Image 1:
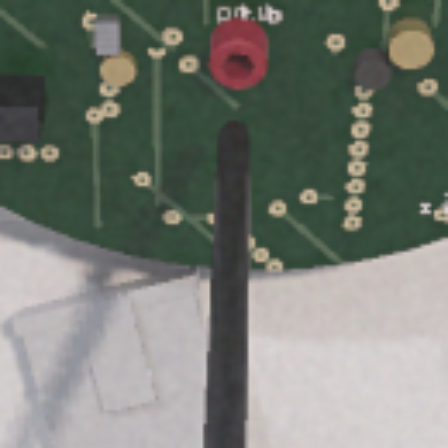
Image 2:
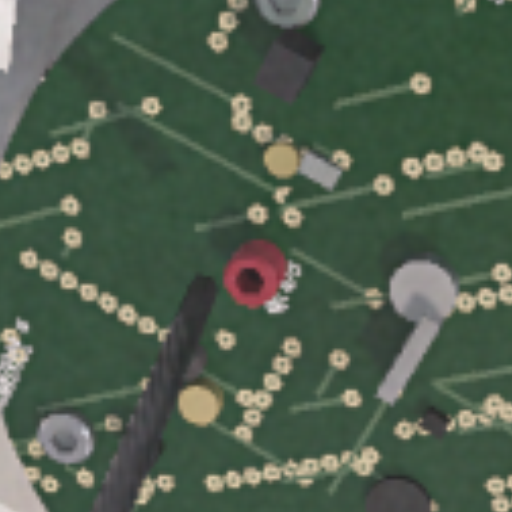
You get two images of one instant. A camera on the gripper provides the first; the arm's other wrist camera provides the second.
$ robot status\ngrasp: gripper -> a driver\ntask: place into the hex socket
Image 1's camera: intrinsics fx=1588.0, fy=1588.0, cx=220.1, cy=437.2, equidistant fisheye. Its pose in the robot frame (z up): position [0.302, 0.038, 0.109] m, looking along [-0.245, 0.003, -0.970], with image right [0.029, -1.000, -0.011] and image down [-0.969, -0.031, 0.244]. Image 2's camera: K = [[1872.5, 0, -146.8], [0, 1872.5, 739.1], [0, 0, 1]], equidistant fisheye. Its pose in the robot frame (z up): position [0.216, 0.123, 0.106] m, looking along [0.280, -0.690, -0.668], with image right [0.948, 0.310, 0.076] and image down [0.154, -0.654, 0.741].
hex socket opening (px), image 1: (238, 66)
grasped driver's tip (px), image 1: (234, 132)
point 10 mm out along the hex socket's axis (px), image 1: (236, 121)
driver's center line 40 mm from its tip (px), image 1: (227, 374)
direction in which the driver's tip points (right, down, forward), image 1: [0.02, -0.62, 0.78]
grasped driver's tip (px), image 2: (204, 286)
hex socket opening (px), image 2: (249, 281)
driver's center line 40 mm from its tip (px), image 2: (122, 485)
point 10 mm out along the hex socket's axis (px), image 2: (224, 317)
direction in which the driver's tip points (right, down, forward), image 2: [0.32, -0.61, 0.72]
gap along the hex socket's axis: 6.7 mm
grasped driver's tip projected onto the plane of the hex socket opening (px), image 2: (221, 263)
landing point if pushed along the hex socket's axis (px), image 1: (235, 95)

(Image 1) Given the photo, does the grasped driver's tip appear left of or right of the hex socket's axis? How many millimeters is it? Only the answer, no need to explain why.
left, 0.2 mm

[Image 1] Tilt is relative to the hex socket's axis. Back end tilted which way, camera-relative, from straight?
Toward the camera.

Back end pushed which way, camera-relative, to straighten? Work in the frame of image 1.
Away from the camera.

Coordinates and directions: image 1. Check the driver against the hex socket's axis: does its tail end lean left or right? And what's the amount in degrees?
0 degrees

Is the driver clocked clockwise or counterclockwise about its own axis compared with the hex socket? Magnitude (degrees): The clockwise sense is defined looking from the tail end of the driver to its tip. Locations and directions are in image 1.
Unclear from this view: probably between 25 degrees clockwise and 5 degrees counterclockwise. I'd look again from closer, or from another side.

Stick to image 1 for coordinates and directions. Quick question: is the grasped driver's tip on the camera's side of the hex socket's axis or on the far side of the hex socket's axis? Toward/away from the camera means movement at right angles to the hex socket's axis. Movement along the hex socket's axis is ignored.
far side

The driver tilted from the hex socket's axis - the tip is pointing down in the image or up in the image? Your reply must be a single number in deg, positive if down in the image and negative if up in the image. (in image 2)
-2

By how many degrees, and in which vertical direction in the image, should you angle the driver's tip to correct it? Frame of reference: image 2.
2° down
